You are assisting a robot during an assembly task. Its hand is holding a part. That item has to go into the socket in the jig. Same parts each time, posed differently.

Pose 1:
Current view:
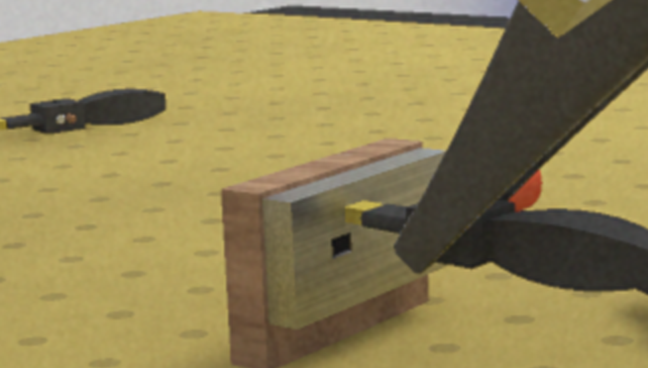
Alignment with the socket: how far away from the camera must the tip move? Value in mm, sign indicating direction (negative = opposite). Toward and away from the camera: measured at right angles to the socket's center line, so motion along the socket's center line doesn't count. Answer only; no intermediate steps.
-1.7
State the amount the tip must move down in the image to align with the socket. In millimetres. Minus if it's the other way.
+5.8
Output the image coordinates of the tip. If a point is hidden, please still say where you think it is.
(354, 211)
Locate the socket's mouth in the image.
(341, 245)
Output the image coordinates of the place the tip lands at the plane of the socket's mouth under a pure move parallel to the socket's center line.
(352, 211)
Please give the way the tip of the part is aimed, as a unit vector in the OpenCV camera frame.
[-0.70, -0.07, 0.72]

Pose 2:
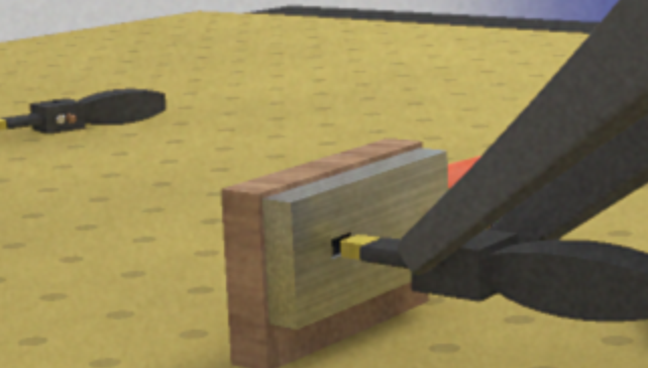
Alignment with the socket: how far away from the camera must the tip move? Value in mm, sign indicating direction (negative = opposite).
0.0
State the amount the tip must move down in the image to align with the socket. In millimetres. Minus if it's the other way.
+0.1
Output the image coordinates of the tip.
(349, 245)
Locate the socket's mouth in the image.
(341, 245)
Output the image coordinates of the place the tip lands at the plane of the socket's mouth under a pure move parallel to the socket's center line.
(342, 244)
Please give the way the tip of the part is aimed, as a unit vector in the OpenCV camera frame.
[-0.76, -0.05, 0.65]

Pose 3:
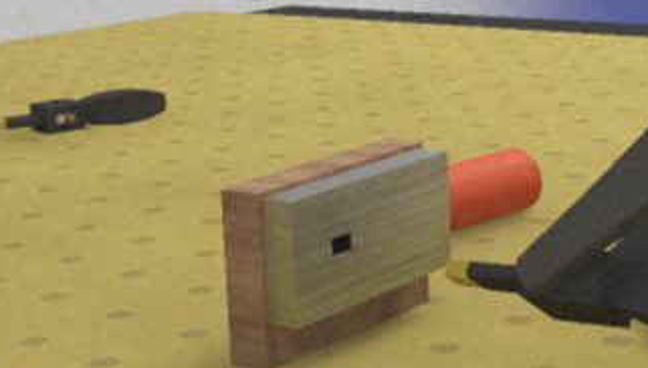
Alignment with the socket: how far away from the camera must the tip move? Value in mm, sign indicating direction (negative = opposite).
-0.6
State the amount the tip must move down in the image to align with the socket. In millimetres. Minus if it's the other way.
-1.8
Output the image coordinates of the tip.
(453, 272)
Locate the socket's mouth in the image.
(341, 245)
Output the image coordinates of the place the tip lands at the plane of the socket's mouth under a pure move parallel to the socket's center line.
(342, 256)
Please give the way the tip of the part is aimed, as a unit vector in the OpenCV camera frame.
[-0.76, -0.01, 0.65]

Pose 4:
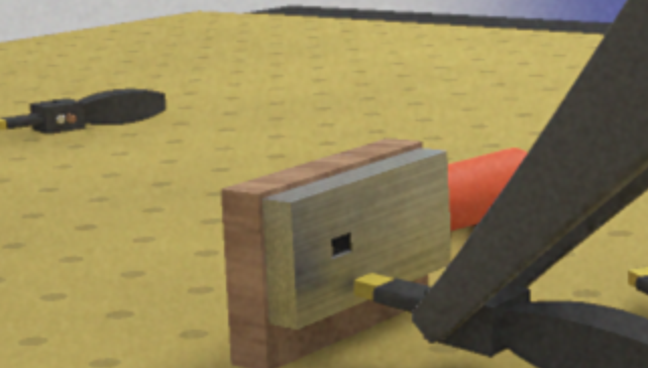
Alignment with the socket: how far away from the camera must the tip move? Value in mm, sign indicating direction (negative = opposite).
-5.6
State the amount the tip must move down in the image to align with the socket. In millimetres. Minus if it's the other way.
-5.8
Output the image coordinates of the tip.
(362, 284)
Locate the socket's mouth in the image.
(341, 245)
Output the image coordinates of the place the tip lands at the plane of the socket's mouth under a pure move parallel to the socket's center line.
(356, 283)
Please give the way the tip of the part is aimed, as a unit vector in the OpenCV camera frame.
[-0.76, -0.14, 0.63]

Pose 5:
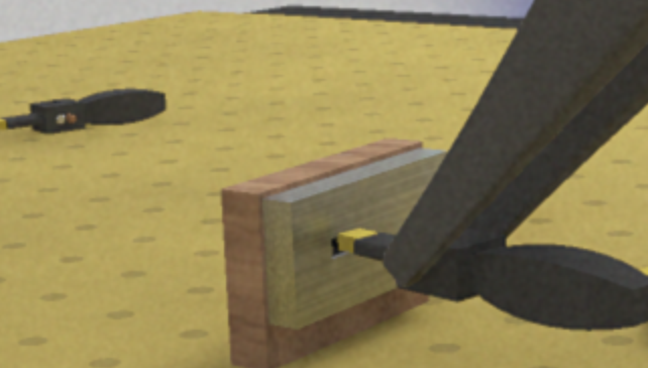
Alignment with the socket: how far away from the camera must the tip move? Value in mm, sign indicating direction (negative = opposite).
+1.4
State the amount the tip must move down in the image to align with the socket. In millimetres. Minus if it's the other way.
+1.2
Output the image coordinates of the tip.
(348, 239)
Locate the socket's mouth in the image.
(341, 245)
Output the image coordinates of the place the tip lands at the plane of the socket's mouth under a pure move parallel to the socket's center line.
(337, 237)
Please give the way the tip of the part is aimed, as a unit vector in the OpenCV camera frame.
[-0.65, -0.08, 0.75]

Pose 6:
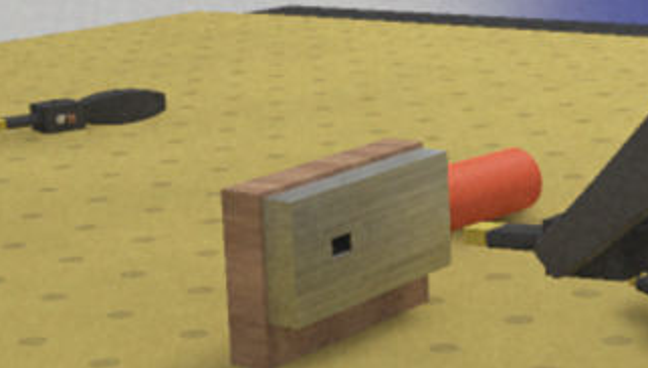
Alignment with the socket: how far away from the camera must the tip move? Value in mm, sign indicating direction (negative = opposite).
+4.8
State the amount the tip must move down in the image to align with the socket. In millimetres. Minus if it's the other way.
+4.6
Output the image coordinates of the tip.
(472, 233)
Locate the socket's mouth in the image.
(341, 245)
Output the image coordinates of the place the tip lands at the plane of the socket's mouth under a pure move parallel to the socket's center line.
(328, 214)
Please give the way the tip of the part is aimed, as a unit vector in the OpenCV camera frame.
[-0.74, 0.00, 0.67]

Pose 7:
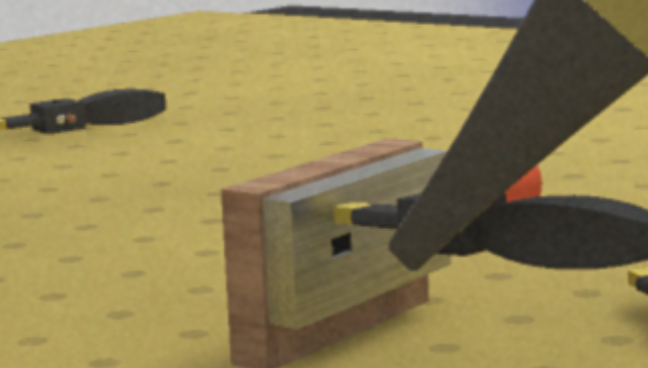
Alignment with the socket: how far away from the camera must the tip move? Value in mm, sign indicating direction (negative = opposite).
+1.3
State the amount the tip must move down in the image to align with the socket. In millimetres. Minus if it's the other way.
+5.3
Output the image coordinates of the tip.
(343, 212)
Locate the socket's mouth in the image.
(341, 245)
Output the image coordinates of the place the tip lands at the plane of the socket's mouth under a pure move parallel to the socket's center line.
(341, 212)
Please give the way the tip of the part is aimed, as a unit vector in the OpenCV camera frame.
[-0.71, -0.01, 0.70]

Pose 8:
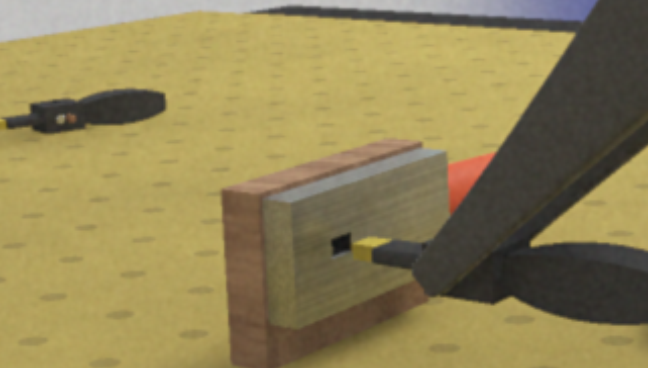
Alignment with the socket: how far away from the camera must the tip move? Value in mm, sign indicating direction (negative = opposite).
0.0
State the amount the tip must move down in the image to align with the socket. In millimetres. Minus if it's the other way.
0.0
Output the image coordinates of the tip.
(360, 248)
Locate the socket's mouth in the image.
(341, 245)
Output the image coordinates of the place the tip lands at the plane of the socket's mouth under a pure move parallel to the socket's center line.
(341, 245)
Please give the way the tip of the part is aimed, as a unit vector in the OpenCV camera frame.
[-0.76, -0.05, 0.65]
